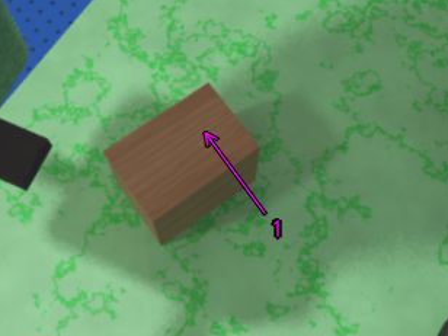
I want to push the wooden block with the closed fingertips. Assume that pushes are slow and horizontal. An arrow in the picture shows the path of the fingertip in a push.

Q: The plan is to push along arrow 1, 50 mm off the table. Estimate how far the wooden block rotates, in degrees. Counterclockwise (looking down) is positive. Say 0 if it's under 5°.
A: 48
